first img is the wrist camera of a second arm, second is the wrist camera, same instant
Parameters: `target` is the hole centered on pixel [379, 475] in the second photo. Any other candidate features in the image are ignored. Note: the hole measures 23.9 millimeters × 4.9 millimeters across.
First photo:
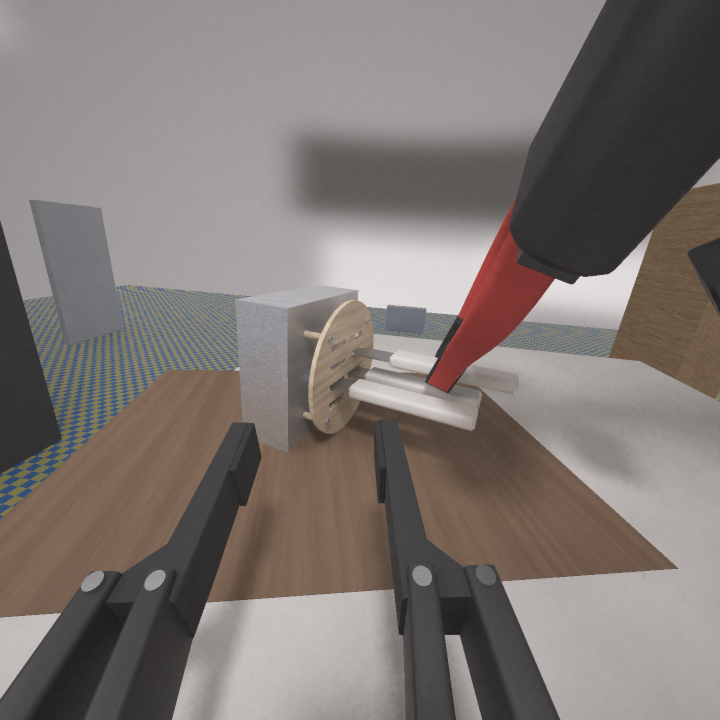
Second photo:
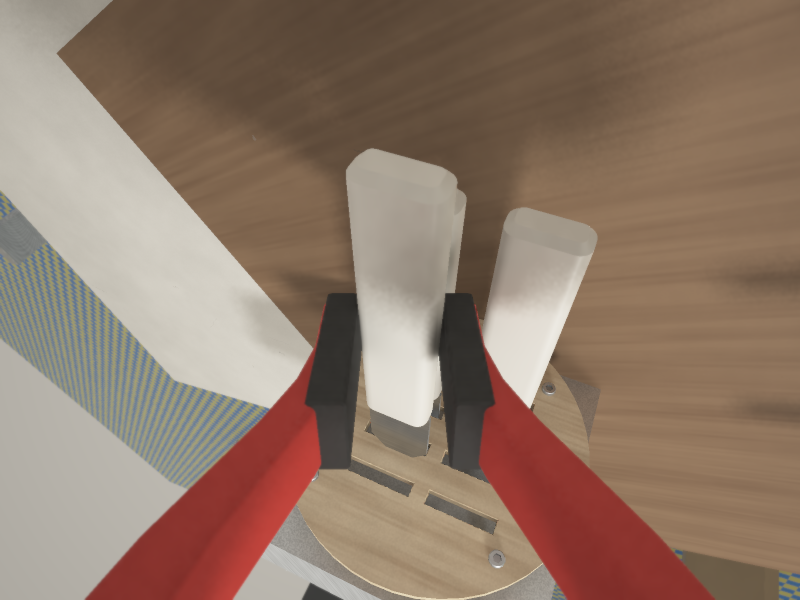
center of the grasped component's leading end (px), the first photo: (354, 349)
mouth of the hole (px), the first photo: (356, 336)
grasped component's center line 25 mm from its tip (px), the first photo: (383, 355)
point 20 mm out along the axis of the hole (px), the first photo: (378, 340)
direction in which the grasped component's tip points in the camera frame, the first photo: [-0.90, -0.20, 0.39]
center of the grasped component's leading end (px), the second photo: (399, 451)
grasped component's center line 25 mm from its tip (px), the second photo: (399, 418)
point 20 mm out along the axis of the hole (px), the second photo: (377, 451)
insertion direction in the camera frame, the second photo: [0.00, 0.63, 0.78]
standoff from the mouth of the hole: 0.1 cm
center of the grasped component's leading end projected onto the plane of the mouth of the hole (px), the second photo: (399, 451)
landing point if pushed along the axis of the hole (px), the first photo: (353, 349)

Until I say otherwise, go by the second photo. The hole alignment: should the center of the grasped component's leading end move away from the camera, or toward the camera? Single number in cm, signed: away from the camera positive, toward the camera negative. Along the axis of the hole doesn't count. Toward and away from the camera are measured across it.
-0.8

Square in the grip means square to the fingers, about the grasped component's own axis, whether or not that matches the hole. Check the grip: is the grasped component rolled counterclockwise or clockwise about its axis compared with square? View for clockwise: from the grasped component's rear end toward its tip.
clockwise

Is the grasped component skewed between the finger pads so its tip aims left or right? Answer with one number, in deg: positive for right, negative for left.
0

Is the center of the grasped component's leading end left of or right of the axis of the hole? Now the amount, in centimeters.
right, 0.7 cm

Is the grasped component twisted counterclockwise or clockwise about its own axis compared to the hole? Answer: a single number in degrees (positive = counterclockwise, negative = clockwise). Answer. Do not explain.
0
